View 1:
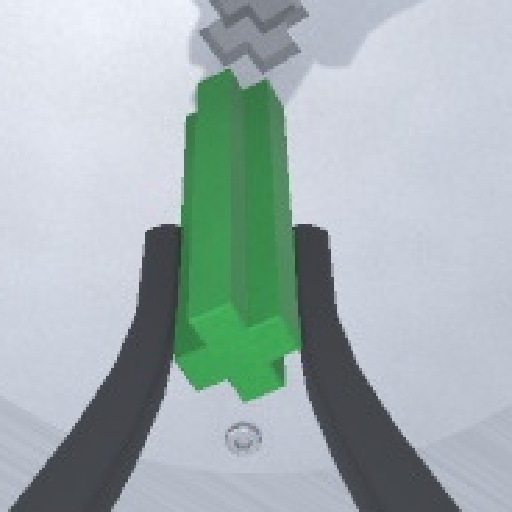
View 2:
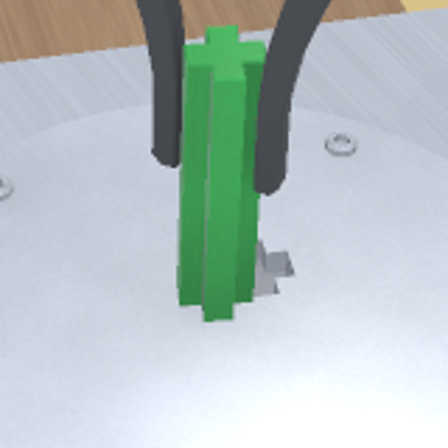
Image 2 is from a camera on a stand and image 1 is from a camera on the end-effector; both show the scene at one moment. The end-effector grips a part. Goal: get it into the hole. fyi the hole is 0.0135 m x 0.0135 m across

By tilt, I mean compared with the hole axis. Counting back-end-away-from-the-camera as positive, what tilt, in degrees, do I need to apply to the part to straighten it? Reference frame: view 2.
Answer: 3 degrees
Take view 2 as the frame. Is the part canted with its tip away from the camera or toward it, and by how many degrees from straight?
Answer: Tip away from the camera, 3°
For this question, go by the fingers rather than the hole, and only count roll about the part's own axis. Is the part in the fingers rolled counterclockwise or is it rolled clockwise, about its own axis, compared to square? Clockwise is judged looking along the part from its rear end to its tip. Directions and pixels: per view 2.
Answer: Counterclockwise
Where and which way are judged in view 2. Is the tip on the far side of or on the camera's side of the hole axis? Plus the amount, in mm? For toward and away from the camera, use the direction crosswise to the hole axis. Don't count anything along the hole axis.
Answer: Camera's side, 9.7 mm
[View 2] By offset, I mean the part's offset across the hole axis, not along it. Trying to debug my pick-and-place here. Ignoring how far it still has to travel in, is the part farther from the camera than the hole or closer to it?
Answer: Closer
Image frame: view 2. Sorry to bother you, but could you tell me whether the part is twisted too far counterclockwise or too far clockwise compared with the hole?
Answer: Clockwise
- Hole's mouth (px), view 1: (253, 23)
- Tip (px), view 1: (234, 110)
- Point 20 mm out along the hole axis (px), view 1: (252, 85)
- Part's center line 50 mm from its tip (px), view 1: (237, 331)
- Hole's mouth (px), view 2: (252, 268)
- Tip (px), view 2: (214, 294)
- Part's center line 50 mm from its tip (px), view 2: (224, 72)
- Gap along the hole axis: 3.1 mm
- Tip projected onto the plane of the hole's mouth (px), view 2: (214, 307)
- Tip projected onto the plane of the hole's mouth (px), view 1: (235, 101)
